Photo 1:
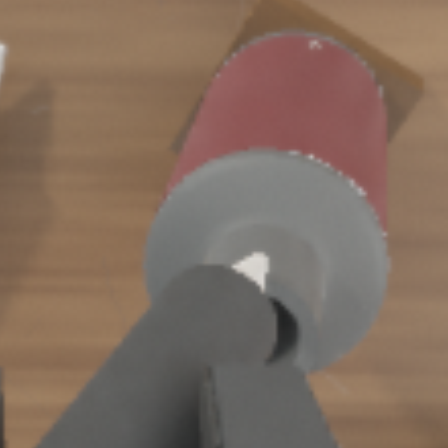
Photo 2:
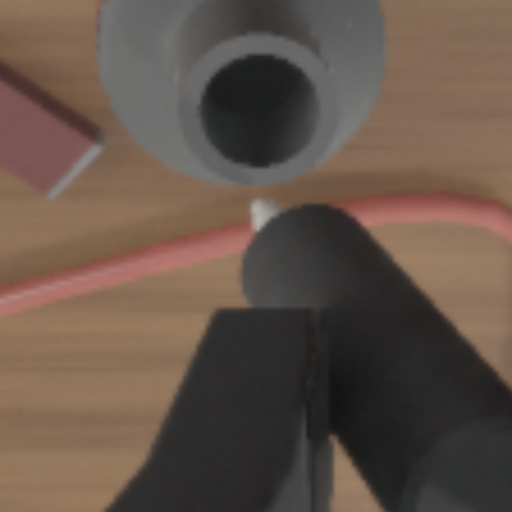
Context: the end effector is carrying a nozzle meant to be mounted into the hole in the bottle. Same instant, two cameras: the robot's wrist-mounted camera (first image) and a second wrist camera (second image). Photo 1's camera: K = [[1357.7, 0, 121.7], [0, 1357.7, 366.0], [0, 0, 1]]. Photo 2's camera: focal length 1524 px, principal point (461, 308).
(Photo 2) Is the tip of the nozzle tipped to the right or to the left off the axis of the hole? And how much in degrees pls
10° left

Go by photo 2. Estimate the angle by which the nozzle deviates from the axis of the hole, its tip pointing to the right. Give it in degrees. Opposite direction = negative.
-10

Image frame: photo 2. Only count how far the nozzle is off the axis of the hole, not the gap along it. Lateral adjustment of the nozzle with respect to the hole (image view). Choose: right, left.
Right

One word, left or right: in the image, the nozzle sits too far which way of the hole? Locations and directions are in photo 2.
left

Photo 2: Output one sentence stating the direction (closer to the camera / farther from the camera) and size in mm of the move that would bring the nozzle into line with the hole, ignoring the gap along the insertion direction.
Move it 12 mm closer to the camera.

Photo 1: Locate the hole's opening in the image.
(250, 338)

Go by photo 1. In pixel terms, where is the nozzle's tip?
(259, 260)

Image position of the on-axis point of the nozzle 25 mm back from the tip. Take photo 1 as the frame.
(205, 338)

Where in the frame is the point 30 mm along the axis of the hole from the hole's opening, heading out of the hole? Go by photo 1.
(229, 445)

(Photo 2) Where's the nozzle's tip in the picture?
(260, 206)

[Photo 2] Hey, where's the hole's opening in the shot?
(260, 111)

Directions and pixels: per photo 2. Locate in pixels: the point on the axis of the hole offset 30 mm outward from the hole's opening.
(285, 208)

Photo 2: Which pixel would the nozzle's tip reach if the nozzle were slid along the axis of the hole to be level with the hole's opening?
(259, 205)

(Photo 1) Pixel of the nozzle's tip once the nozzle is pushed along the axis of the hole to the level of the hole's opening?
(259, 259)
